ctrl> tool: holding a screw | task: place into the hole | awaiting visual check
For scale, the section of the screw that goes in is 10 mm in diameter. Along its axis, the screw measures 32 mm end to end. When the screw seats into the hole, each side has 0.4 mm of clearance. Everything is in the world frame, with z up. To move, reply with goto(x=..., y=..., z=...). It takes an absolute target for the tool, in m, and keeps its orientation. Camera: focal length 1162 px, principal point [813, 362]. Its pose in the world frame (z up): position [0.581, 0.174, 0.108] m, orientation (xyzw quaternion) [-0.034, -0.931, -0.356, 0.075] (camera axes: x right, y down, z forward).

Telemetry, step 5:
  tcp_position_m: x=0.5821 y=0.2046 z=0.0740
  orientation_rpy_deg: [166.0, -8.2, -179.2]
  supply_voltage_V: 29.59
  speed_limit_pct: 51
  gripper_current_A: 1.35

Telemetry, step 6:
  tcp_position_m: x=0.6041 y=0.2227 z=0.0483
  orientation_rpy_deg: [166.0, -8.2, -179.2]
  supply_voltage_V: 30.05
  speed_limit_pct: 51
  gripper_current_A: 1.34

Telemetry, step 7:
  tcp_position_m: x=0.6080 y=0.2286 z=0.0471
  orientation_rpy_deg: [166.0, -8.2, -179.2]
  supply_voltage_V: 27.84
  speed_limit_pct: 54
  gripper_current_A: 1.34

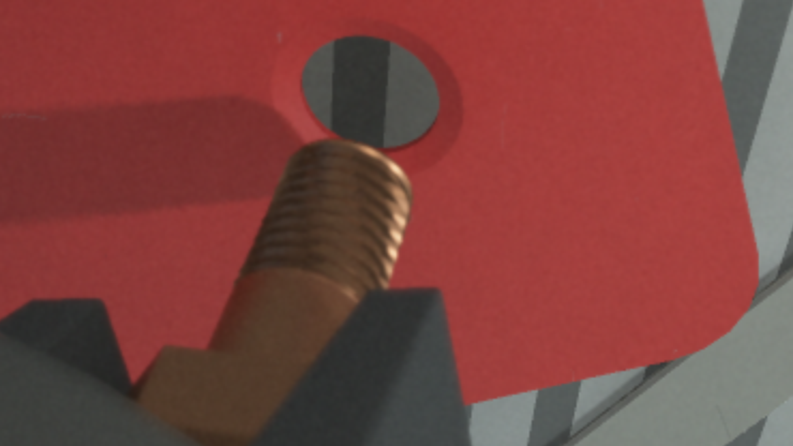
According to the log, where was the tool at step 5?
x=0.5821 y=0.2046 z=0.0740
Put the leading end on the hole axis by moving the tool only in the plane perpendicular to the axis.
goto(x=0.6063, y=0.2248, z=0.0471)
